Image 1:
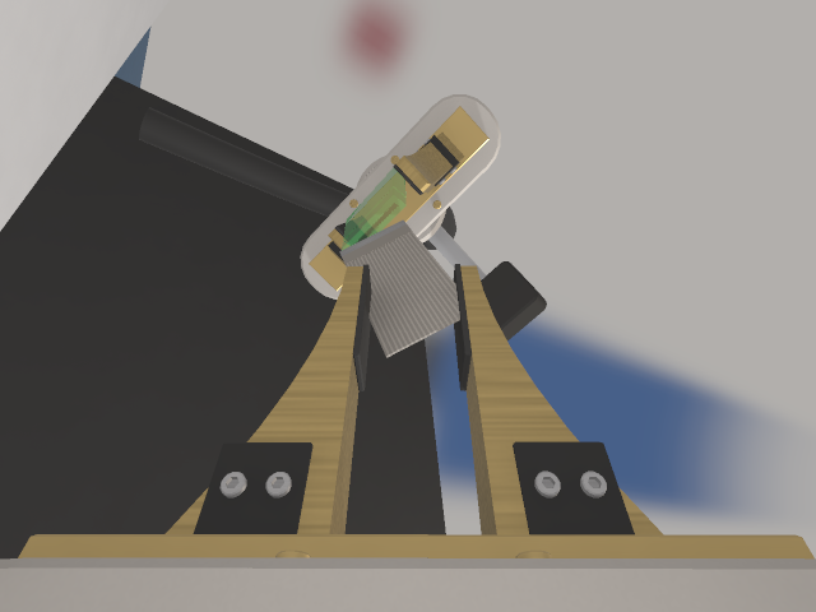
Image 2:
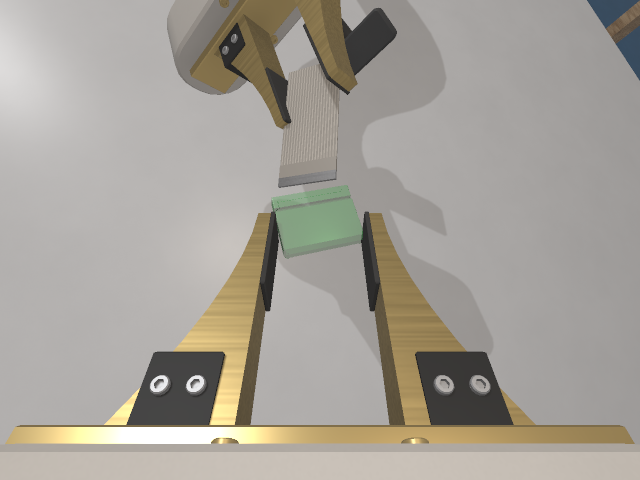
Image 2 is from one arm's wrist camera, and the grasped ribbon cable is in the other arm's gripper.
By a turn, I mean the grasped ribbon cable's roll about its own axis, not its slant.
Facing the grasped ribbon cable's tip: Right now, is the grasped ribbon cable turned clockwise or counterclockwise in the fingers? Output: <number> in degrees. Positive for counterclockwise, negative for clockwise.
-20
